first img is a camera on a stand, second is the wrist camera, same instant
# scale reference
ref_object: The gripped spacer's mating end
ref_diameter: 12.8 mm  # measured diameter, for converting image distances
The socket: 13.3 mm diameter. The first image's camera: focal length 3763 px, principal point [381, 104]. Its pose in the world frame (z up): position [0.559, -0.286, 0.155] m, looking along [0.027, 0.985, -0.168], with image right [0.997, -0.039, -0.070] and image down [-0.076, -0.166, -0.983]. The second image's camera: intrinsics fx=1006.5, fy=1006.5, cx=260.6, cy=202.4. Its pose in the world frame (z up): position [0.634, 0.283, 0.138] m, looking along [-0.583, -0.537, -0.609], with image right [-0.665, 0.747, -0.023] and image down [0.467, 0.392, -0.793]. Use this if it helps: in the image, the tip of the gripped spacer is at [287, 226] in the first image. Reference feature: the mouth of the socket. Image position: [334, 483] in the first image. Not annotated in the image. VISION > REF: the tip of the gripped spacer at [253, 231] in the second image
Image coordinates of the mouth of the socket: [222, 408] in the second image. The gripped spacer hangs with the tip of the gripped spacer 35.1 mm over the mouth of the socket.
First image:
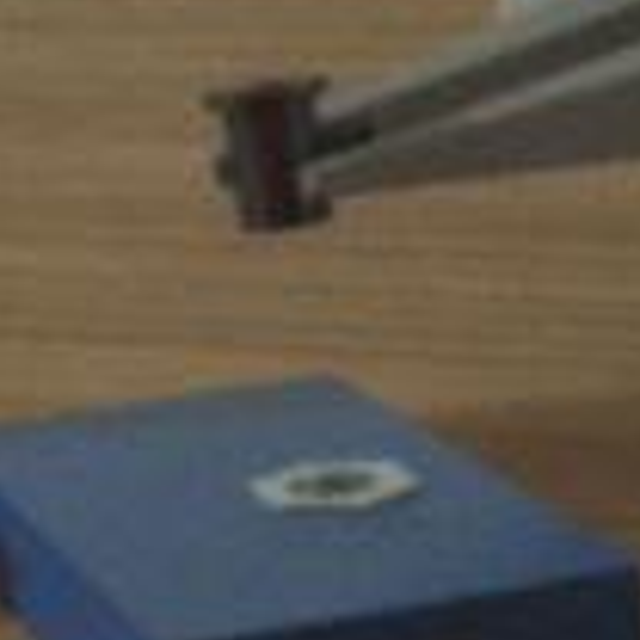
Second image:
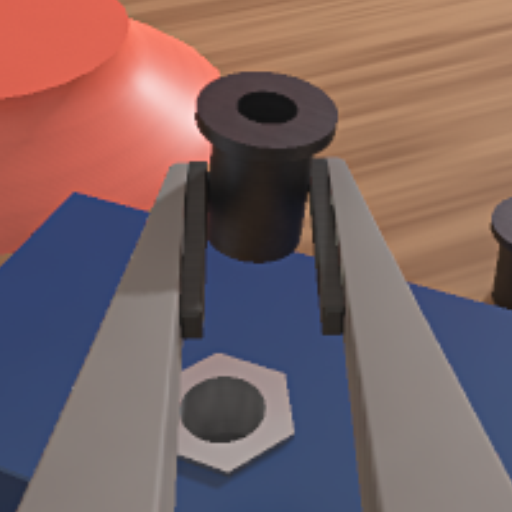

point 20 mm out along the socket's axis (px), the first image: [323, 340]
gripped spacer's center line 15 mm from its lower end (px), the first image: [270, 116]
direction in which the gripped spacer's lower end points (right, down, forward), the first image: [0.15, 0.98, 0.09]
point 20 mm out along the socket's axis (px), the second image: [216, 314]
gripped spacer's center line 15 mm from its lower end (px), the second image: [263, 137]
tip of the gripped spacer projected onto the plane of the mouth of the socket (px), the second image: [259, 408]
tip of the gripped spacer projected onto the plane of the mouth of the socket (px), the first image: [306, 477]
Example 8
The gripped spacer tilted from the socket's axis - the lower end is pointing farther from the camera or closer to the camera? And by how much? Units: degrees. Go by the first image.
closer, 5°
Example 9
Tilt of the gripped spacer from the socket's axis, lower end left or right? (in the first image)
right
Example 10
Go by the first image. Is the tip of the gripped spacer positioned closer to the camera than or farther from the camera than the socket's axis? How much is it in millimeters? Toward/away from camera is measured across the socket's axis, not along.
farther, 4.3 mm
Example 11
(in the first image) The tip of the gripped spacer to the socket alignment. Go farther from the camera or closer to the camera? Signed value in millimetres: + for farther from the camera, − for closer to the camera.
-4.3
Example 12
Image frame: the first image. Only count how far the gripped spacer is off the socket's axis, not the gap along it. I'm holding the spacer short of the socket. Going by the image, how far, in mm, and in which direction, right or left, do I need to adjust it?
3.7 mm, right
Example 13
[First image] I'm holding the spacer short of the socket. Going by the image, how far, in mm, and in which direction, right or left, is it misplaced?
3.7 mm, left
